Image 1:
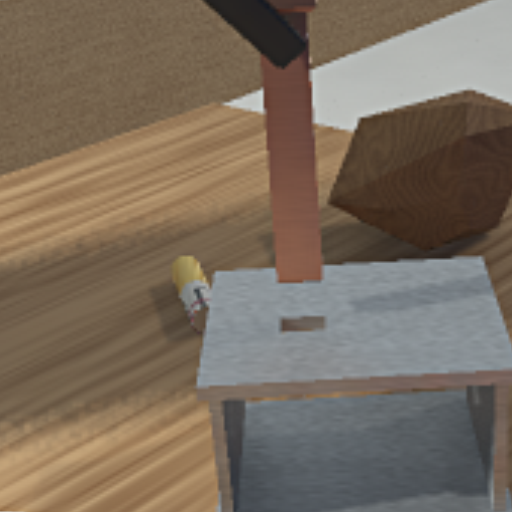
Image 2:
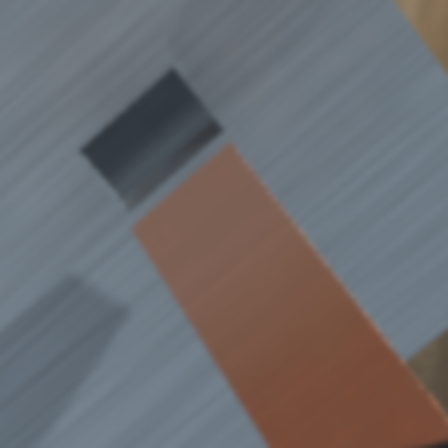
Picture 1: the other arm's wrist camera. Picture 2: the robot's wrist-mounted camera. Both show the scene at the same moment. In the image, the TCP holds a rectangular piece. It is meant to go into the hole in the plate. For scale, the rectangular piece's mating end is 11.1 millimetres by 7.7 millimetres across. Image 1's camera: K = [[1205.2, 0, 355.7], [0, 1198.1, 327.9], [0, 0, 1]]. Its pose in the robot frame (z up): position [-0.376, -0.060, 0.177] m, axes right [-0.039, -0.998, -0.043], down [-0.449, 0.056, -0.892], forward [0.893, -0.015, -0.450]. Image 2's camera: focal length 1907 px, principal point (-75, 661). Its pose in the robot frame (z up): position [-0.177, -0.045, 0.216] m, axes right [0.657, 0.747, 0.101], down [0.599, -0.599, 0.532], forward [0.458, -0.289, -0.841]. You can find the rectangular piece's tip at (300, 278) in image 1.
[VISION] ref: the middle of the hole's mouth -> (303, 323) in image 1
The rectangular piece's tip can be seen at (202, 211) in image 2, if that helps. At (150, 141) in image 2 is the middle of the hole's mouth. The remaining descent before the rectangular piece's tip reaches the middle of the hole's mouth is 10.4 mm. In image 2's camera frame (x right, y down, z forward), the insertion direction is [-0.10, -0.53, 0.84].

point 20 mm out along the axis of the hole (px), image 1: (297, 249)
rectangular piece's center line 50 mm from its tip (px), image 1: (286, 71)
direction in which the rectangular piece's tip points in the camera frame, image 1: [0.05, 0.95, 0.32]
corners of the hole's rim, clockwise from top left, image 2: (76, 152), (173, 66), (224, 130), (129, 213)
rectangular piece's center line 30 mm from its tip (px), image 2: (322, 381)
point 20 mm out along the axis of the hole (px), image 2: (199, 215)
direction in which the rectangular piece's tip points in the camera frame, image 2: [-0.19, -0.61, 0.77]
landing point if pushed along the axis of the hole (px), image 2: (177, 173)
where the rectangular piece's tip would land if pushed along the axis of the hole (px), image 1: (303, 316)
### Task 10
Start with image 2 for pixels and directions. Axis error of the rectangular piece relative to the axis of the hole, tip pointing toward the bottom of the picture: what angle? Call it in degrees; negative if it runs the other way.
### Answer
-6
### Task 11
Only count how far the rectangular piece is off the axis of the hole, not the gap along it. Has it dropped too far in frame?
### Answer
Yes
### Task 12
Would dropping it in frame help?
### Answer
No
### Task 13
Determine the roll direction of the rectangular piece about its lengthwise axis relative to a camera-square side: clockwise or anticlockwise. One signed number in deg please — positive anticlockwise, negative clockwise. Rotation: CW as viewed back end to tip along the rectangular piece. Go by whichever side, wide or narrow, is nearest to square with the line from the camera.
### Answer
4
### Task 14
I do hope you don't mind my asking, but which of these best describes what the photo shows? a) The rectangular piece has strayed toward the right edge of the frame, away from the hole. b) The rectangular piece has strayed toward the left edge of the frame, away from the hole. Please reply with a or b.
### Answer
a
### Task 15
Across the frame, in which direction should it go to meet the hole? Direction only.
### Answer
left
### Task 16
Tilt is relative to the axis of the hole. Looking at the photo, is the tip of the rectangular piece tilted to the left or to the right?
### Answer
To the left.
